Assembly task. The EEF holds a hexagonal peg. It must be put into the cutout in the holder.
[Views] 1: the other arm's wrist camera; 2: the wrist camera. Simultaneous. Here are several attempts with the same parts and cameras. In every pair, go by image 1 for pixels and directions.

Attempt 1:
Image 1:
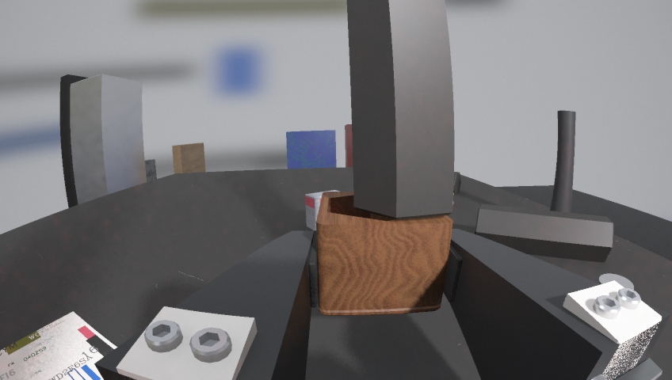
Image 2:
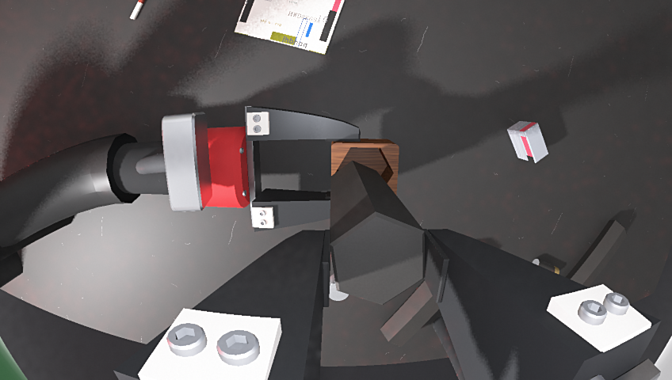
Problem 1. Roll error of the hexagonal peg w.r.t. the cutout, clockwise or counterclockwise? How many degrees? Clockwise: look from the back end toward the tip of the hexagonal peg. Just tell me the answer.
Clockwise, 22.5 degrees

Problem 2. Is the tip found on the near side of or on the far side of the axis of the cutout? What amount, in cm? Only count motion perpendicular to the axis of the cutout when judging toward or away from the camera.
Near side, 0.51 cm

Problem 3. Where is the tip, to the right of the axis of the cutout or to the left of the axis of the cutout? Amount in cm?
Right, 1.10 cm

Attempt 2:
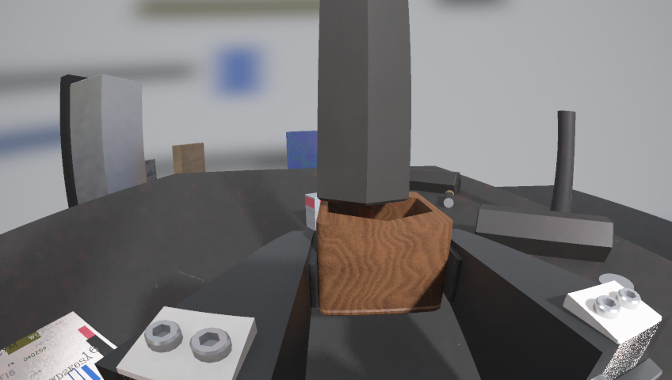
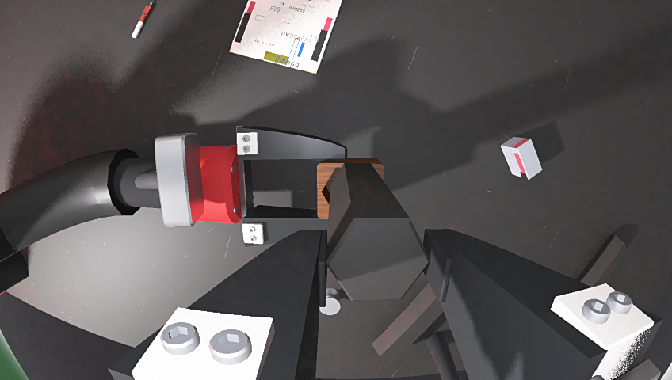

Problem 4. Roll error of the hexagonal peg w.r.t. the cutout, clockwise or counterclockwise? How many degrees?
0.0 degrees

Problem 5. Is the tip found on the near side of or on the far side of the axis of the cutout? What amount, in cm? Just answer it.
Far side, 0.42 cm

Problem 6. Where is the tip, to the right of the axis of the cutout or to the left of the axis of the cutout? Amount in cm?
Left, 0.65 cm

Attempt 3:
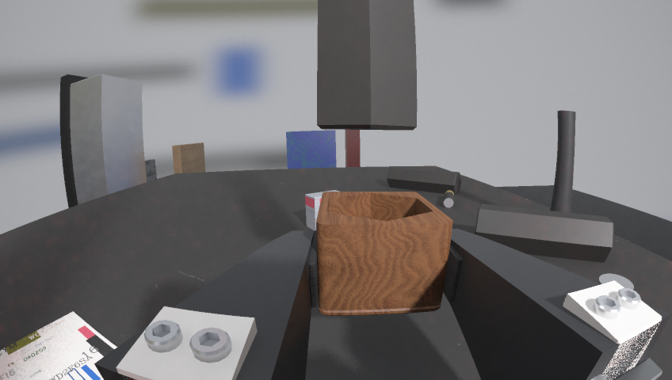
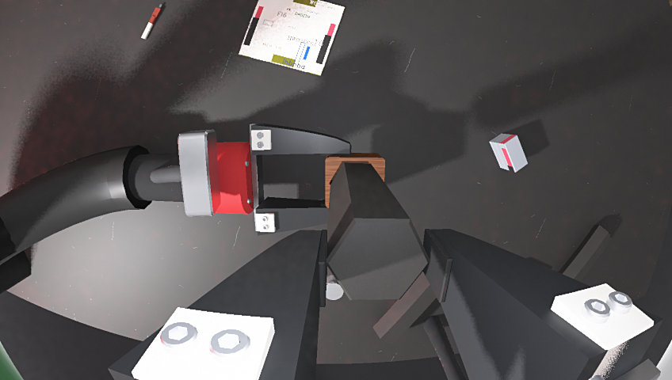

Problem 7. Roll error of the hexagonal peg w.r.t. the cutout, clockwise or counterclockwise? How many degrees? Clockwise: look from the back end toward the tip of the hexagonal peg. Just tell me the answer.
Clockwise, 1.0 degrees

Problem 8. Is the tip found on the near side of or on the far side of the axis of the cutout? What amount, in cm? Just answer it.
Near side, 0.14 cm

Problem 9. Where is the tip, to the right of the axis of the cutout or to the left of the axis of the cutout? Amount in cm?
Left, 0.51 cm
